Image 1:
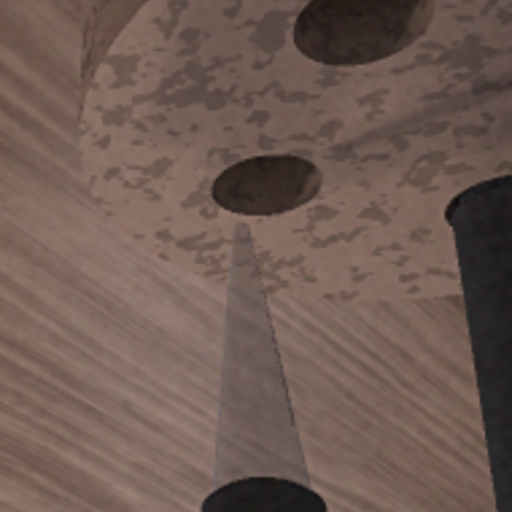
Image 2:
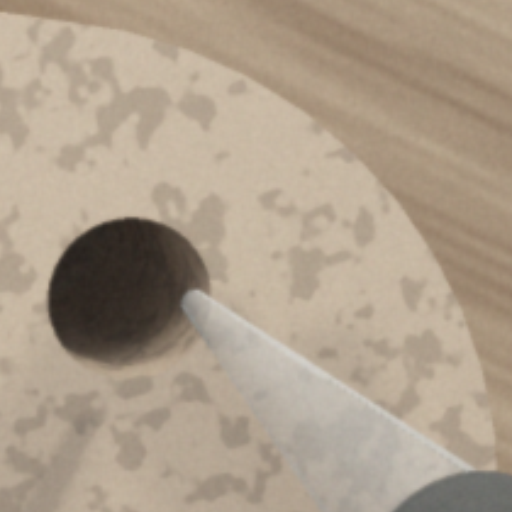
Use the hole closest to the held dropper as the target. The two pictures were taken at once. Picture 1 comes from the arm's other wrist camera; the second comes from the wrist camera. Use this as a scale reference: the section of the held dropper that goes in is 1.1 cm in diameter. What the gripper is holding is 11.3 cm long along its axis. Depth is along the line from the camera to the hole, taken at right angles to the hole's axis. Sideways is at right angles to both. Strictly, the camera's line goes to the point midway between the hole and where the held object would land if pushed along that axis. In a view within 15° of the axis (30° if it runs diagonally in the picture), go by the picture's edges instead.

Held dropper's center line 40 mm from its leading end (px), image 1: (258, 458)
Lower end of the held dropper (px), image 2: (193, 302)
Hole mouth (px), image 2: (129, 298)
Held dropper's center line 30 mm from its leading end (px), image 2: (344, 449)

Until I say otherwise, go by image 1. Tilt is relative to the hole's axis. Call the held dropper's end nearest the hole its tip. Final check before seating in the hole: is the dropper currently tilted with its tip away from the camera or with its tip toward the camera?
It is tilted with its tip 13° away from the camera.

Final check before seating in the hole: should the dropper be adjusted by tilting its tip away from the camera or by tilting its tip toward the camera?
It should be adjusted by tilting its tip 13° toward the camera.
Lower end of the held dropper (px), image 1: (240, 228)

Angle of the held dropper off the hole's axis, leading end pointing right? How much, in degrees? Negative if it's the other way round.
-1
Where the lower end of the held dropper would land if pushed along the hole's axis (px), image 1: (238, 183)
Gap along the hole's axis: 8 mm
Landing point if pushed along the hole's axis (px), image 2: (172, 288)
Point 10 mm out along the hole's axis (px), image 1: (270, 244)
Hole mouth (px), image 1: (266, 186)

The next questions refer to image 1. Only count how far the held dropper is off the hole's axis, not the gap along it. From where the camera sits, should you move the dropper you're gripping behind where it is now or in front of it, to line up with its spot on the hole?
Behind

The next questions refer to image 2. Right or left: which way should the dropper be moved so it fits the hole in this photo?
left
